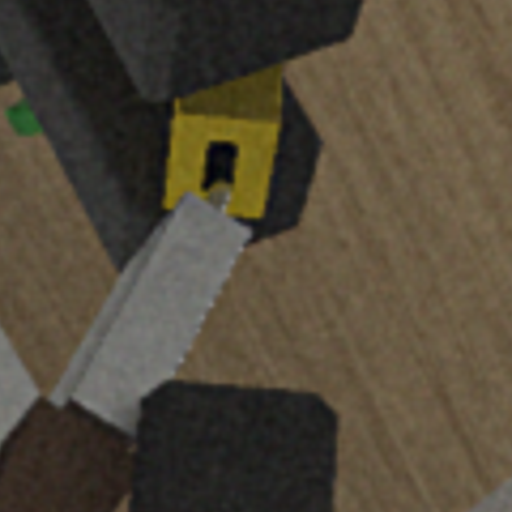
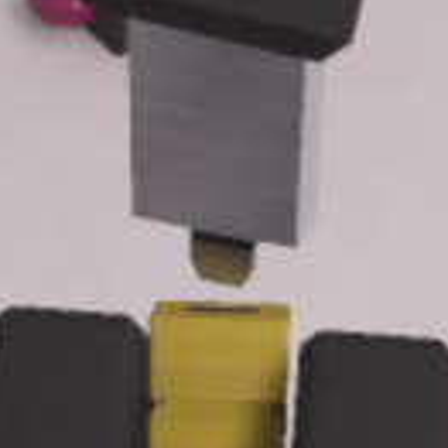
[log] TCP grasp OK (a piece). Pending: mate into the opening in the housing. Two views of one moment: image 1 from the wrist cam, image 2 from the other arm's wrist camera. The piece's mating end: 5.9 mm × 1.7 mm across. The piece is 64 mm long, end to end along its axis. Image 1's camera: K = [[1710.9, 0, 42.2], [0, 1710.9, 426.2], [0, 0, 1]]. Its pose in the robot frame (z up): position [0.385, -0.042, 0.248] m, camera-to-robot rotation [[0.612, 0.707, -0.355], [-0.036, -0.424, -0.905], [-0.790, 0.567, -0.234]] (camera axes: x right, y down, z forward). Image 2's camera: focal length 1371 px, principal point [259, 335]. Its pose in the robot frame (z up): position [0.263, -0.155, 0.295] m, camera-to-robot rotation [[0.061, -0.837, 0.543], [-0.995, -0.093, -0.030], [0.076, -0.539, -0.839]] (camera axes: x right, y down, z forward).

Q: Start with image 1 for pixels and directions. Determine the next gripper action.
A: Swing the piece's back end 20° right, pivoting on its tip. Twist it 18° counterclockwise, as seen from its back end. Then guide it straight in.
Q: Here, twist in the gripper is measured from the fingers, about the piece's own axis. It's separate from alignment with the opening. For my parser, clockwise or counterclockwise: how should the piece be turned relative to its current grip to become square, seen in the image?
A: counterclockwise
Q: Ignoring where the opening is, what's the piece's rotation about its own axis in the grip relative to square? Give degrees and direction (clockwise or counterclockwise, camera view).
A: 18° clockwise
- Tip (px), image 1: [216, 195]
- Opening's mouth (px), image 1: [219, 167]
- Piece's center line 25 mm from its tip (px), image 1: [74, 449]
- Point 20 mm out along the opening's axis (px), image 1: [200, 385]
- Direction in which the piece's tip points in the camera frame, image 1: [0.45, -0.79, 0.42]
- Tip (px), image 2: [222, 281]
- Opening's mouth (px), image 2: [221, 310]
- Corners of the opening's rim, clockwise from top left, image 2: [184, 306], [259, 308], [258, 313], [182, 311]
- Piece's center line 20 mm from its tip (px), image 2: [227, 64]
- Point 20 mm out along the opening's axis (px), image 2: [226, 80]
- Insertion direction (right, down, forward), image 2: [-0.03, 0.98, 0.20]
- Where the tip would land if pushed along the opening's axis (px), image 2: [222, 310]
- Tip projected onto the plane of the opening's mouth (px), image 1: [218, 168]
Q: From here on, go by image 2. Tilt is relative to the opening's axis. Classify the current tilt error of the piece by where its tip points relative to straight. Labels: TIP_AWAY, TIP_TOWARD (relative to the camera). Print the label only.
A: TIP_AWAY
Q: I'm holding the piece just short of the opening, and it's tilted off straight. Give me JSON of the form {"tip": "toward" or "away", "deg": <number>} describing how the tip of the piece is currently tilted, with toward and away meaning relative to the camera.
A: {"tip": "away", "deg": 20}
